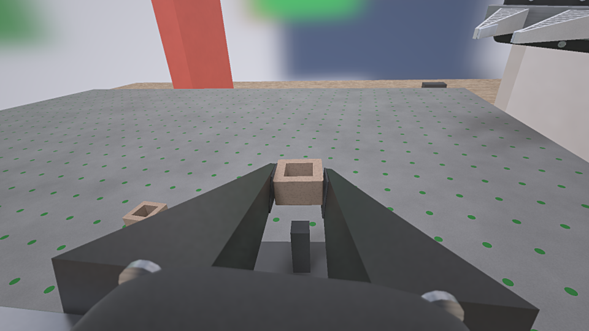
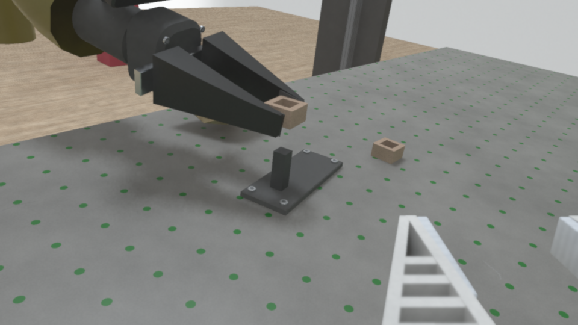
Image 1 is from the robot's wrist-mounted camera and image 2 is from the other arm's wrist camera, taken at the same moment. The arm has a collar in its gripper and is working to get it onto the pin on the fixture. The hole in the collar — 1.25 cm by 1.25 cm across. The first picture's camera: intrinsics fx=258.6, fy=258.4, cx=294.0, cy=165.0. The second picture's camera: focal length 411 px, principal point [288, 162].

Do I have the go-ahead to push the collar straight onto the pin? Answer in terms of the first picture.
Yes. It's lined up and straight, so guide it straight on.
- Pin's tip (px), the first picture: [300, 226]
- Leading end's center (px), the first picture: [299, 192]
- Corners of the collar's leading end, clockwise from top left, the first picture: [280, 181], [321, 180], [323, 205], [275, 205]
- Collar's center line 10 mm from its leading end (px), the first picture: [299, 173]
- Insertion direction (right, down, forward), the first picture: [0.05, 0.89, 0.46]
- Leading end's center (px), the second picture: [284, 120]
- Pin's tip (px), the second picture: [283, 150]
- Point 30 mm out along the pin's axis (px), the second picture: [287, 108]
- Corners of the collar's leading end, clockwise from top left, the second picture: [262, 120], [279, 112], [306, 121], [290, 130]
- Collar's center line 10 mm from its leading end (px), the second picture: [285, 106]
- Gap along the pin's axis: 21.6 mm
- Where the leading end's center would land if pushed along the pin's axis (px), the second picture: [281, 150]
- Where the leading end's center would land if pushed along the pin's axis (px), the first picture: [301, 228]
